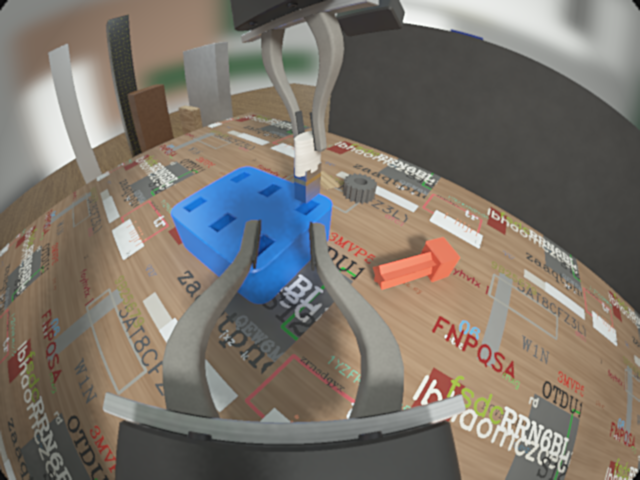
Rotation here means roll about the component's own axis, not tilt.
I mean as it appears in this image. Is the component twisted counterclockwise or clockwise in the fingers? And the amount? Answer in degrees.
11° counterclockwise
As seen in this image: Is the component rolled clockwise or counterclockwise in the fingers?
counterclockwise
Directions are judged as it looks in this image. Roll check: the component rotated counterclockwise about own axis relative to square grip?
yes
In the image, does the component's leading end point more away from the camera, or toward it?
away
